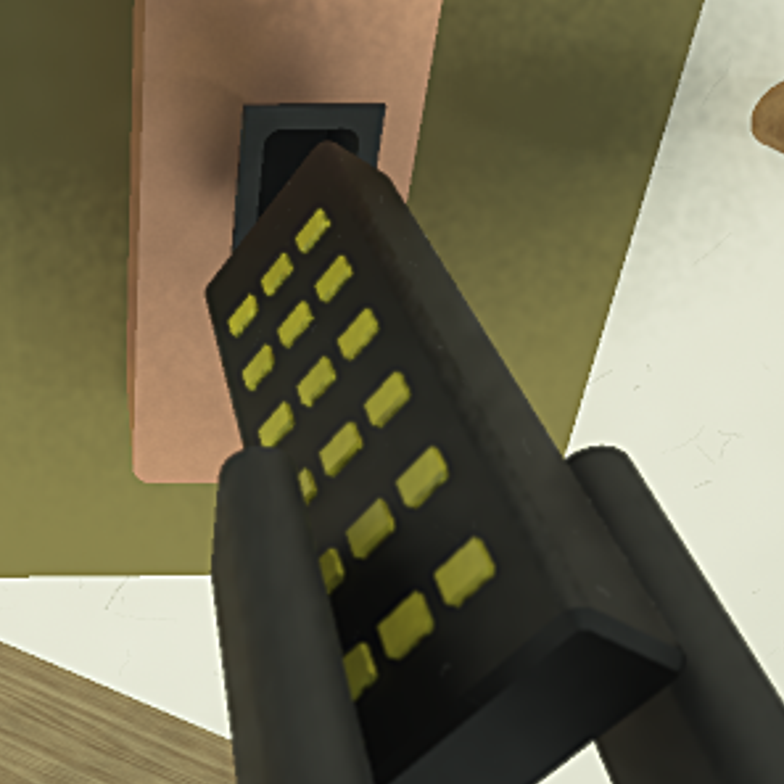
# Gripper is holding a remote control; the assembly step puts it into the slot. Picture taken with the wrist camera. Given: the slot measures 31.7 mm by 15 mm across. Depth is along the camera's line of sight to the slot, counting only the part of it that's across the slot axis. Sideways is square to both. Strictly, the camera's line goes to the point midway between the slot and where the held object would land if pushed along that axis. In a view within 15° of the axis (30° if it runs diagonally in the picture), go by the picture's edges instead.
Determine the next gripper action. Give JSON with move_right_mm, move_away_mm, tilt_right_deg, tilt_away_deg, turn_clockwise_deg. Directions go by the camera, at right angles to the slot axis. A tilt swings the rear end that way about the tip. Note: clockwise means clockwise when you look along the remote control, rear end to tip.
{"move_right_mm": 2.2, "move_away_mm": 7.4, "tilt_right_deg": -2, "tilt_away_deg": -1, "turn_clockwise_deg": -32}

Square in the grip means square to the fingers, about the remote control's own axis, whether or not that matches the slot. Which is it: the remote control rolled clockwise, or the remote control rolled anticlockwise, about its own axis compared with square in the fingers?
Clockwise
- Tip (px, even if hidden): (293, 236)
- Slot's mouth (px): (302, 219)
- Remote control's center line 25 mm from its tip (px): (332, 330)
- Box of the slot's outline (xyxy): [249, 128, 361, 302]
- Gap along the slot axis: 17 mm
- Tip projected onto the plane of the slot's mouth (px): (276, 186)
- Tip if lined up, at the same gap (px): (322, 271)
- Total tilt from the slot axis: 2°
